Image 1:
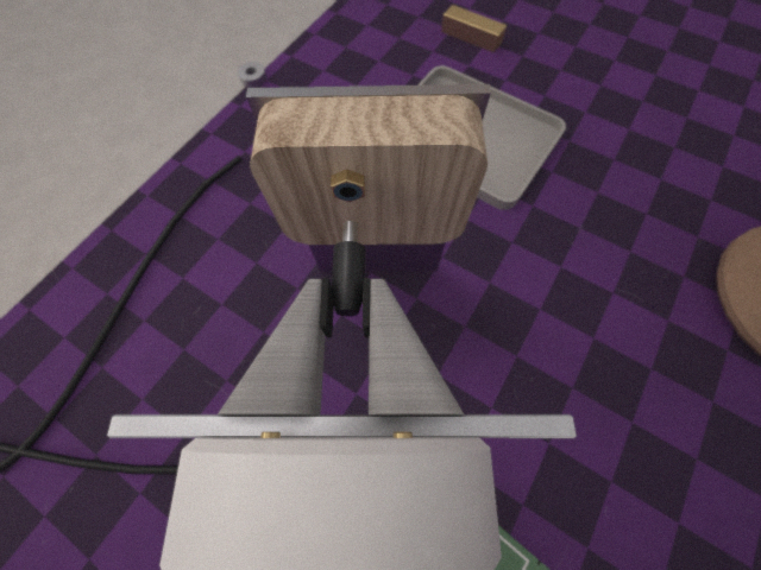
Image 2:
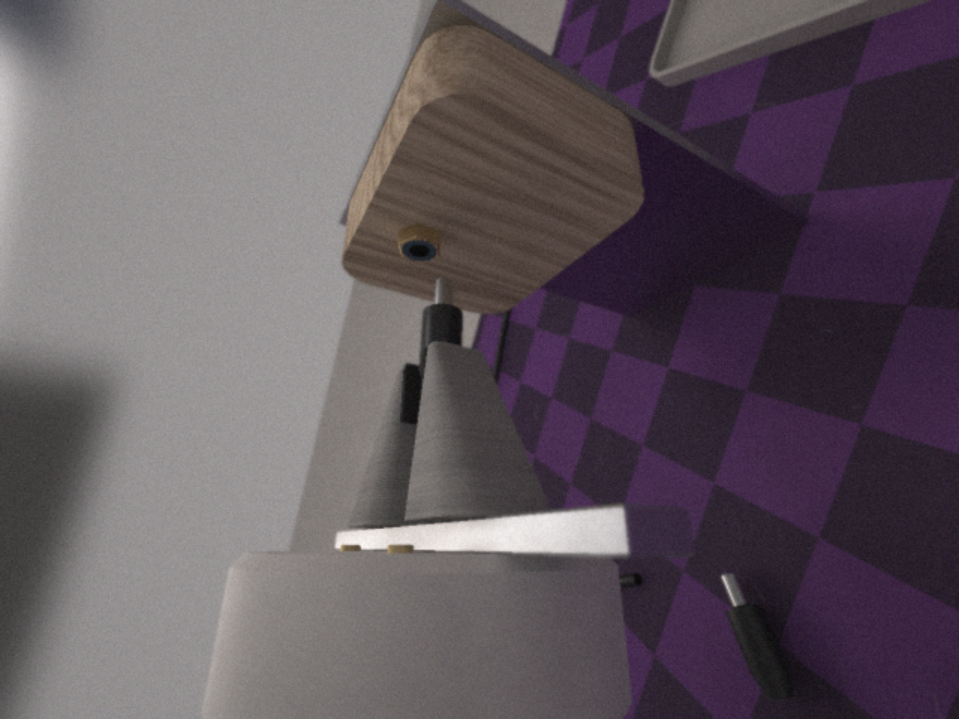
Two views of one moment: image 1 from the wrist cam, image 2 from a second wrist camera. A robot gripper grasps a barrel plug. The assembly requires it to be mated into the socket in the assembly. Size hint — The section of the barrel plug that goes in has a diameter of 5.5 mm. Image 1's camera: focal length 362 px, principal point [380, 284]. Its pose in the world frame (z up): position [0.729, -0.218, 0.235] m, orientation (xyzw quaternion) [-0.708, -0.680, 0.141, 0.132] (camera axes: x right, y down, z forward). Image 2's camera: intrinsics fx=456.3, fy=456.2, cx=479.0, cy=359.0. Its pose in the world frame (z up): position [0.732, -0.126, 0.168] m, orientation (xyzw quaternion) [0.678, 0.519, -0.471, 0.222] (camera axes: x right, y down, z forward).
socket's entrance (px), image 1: [348, 192]
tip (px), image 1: [350, 222]
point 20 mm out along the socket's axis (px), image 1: [346, 241]
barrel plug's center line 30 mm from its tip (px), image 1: [347, 298]
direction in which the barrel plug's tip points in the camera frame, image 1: [0.00, -0.92, 0.39]
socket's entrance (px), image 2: [419, 250]
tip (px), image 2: [444, 280]
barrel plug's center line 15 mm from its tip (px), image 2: [442, 326]
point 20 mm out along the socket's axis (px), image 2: [415, 311]
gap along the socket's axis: 7.7 mm
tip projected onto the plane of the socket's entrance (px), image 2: [445, 258]
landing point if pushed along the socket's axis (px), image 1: [351, 205]
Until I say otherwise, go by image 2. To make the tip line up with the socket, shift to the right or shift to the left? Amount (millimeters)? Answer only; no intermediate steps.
left, 7.7 mm
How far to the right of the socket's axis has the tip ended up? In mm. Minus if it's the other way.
7.7
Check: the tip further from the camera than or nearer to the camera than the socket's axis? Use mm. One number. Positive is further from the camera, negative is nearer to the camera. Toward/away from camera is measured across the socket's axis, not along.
2.8
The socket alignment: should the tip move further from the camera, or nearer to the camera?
nearer
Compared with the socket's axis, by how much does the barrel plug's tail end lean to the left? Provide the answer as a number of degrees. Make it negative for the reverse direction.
0.6
